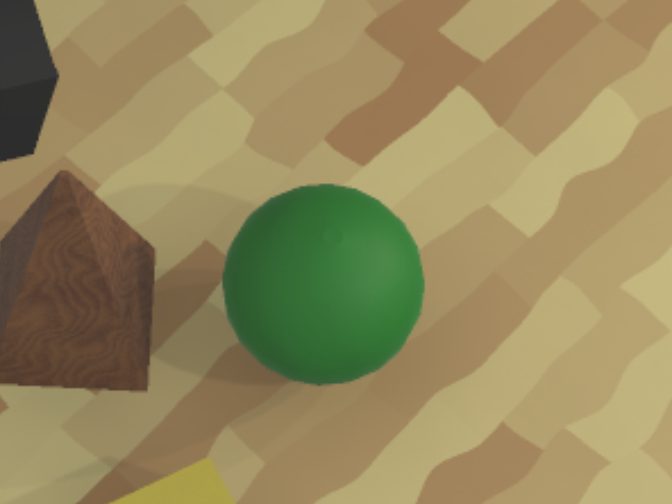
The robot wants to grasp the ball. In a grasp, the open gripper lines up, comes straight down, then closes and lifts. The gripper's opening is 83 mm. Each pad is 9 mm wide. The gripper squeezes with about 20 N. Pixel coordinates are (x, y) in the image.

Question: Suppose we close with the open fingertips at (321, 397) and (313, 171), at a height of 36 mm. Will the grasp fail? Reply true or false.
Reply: false
